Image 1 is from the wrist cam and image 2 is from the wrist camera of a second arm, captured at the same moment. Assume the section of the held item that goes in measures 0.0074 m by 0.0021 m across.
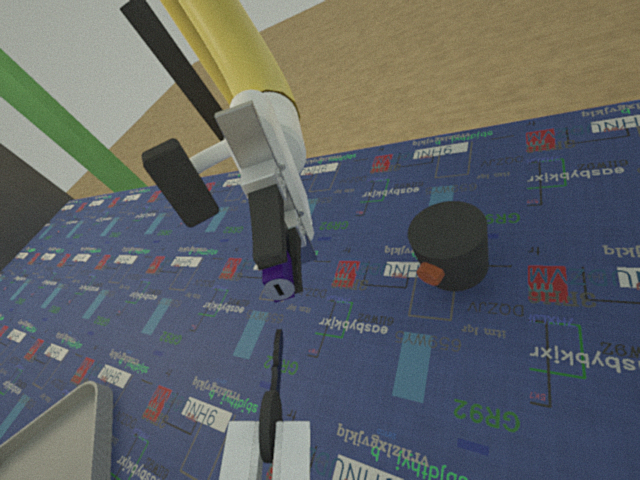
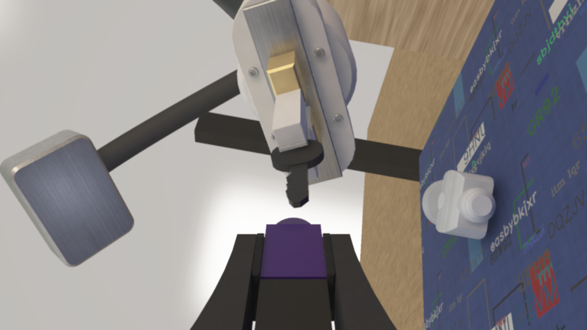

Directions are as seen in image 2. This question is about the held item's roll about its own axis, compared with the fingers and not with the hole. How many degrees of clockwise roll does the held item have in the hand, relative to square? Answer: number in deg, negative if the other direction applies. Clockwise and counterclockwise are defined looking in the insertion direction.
-7

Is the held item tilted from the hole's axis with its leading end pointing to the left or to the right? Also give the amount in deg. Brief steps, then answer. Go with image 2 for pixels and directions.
Leading end at (296, 205)
30 mm back along its center line: (297, 160)
If it were straight, that would be at (296, 169)
The difference has a component of 1.0 px to the right
At about 2.75 px/mm, that's 1.0 / 2.75 = 0.4 mm
Its tail end leans asin(0.4 / 30) = 1° that way, so its leading end points to the left
So: Left, 1°

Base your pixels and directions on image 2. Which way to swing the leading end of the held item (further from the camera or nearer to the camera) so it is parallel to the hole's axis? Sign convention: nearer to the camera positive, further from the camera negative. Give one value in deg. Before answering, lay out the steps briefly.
Leading end at (296, 205)
30 mm back along its center line: (297, 160)
If it were straight, that would be at (296, 169)
The difference has a component of 9.9 px nearer to the camera
At about 2.57 px/mm, that's 9.9 / 2.57 = 3.9 mm
Its tail end leans asin(3.9 / 30) = 7° that way, so its leading end points further from the camera
So: +7

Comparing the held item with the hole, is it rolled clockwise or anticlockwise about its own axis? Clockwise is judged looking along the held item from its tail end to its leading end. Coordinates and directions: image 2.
Clockwise

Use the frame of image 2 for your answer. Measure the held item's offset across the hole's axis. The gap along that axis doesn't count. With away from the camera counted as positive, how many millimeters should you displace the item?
0.9 mm

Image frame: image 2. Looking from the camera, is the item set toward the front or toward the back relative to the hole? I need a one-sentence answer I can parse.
It is set toward the front.
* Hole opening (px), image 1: (279, 289)
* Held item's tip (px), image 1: (279, 330)
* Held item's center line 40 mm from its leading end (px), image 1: (269, 447)
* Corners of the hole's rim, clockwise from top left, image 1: (272, 285), (278, 283), (284, 294), (279, 296)
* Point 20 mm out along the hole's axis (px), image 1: (281, 328)
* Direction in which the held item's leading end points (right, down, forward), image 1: [0.00, -0.69, 0.73]
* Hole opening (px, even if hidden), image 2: (293, 239)
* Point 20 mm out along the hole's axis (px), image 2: (293, 207)
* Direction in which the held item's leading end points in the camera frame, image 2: [-0.01, 0.47, -0.88]
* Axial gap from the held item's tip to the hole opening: 19.8 mm
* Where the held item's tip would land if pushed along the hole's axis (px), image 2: (297, 236)
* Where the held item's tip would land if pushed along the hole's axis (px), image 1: (277, 292)

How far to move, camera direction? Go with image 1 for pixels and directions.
1.3 mm toward the camera.

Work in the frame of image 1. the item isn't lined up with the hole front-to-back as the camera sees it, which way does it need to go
forward, toward the camera

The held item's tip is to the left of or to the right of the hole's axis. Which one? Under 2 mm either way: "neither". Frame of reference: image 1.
neither

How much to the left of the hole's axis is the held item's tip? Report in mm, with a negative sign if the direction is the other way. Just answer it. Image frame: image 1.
+0.5
